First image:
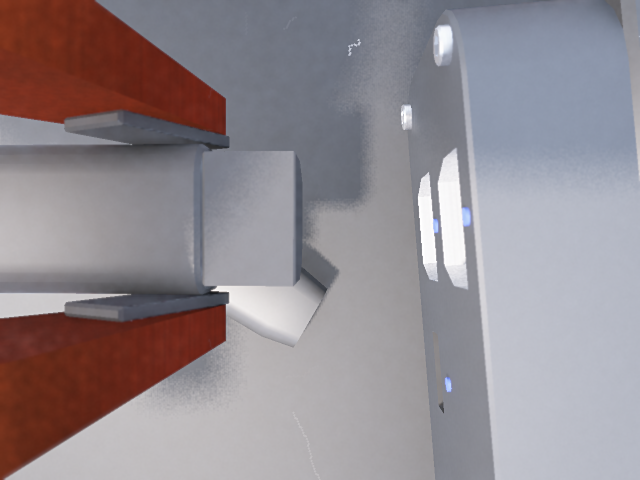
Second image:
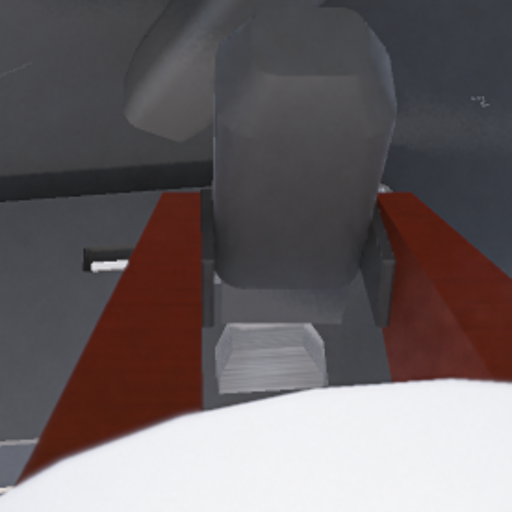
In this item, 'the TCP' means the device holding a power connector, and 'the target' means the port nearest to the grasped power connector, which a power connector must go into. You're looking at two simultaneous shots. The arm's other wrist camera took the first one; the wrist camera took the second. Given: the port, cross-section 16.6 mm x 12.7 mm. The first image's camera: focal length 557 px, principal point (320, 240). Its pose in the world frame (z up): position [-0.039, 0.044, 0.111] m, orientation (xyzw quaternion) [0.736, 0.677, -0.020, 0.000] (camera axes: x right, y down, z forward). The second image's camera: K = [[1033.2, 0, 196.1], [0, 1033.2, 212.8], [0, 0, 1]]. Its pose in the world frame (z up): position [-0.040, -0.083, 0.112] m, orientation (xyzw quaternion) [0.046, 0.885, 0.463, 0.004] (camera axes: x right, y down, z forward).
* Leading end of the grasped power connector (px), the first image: (299, 220)
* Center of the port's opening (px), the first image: (450, 221)
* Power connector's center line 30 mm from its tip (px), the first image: (70, 220)
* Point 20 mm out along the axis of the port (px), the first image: (294, 233)
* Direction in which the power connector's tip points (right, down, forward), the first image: [1.00, 0.00, -0.04]
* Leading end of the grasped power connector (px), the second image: (279, 285)
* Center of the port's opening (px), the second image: (269, 352)
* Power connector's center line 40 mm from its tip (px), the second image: (303, 88)
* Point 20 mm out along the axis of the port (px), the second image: (266, 285)
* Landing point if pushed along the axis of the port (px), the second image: (280, 350)
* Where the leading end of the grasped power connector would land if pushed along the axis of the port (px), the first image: (449, 208)
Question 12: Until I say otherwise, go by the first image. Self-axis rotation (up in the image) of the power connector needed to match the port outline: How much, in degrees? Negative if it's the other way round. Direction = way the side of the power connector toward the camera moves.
2.0
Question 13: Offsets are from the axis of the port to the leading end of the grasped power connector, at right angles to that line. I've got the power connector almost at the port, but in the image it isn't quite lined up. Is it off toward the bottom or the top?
top
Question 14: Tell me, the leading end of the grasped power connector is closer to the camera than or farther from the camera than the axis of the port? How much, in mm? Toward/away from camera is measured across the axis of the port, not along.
0 mm
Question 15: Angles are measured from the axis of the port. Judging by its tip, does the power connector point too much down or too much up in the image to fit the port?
down
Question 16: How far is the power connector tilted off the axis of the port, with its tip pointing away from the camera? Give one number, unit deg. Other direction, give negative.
-0.7
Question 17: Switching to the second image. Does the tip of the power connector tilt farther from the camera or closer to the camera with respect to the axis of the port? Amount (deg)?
Closer, 0.6°
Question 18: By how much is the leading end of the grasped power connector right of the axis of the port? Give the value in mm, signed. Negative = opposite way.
2
